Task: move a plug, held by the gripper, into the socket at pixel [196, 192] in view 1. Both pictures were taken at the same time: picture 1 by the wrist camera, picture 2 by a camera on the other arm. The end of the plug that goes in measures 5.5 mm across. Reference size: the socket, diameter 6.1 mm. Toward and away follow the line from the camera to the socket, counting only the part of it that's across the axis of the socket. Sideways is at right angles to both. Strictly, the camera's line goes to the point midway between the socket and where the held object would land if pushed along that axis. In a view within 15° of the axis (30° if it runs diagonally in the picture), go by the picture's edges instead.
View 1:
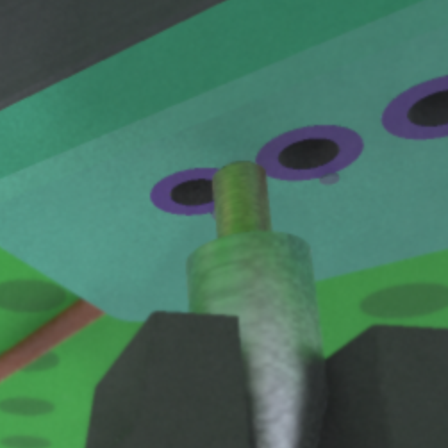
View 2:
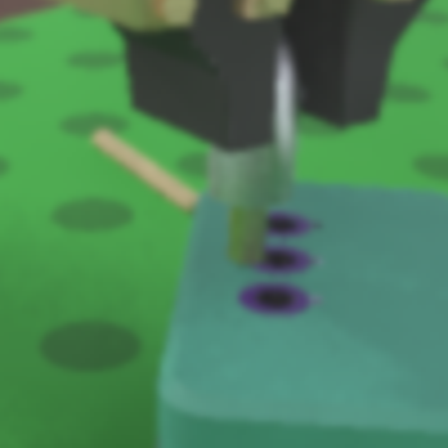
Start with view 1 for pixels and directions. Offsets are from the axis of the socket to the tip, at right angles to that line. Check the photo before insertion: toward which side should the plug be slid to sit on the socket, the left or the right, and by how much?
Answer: The left, 4.5 mm
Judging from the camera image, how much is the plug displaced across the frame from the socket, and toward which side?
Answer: 4.5 mm toward the right
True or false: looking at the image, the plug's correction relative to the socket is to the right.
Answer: False
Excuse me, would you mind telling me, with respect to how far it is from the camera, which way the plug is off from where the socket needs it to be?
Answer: Too near the camera
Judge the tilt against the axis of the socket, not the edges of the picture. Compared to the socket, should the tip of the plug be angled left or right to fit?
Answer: Right.
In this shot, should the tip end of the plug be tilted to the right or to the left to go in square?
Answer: It should be tilted to the right.
